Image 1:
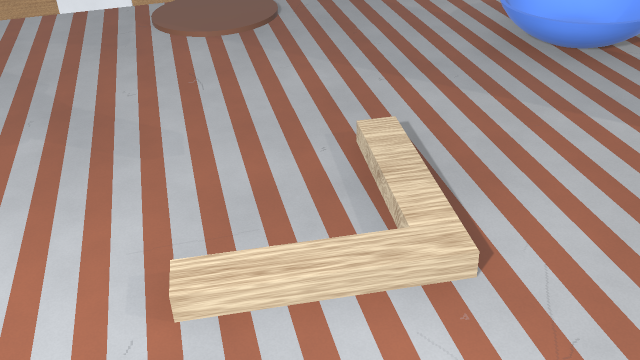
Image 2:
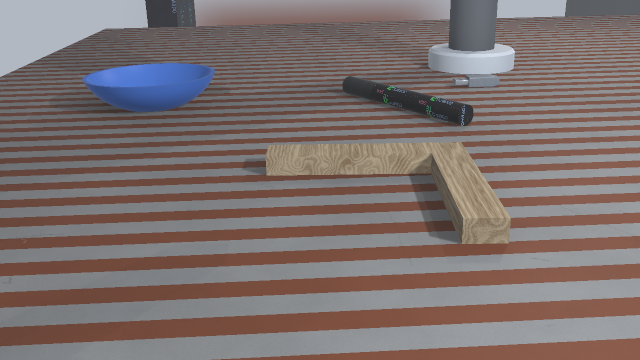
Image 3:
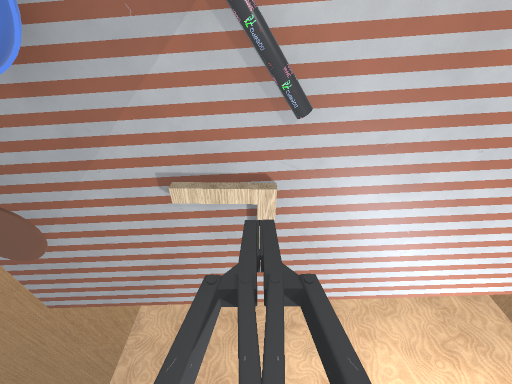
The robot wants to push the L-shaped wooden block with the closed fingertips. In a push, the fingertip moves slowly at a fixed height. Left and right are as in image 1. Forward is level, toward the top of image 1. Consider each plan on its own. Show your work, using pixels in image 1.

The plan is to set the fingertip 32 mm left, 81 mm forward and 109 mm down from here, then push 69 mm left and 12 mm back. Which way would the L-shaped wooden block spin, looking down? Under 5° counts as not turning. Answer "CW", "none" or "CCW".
Center of mass: (363, 221)
Path: (447, 132) to (315, 148)
Looking along the push, its line passes 69 mm right of the center of mass.
Pushing on the right turns it counterclockwise.
Answer: CCW

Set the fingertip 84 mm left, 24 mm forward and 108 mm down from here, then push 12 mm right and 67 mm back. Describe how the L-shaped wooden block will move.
Center of mass: (363, 221)
Path: (352, 193) to (393, 295)
The line of the push goes through the center of mass.
That leaves almost no lever to turn it.
Answer: It slides along with almost no turn.

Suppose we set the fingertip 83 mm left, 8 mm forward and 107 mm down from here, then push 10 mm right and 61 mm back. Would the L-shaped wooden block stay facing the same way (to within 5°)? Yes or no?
Center of mass: (363, 221)
Path: (357, 210) to (396, 310)
Looking along the push, its line passes 1 mm right of the center of mass.
That leaves almost no lever to turn it.
Answer: Yes
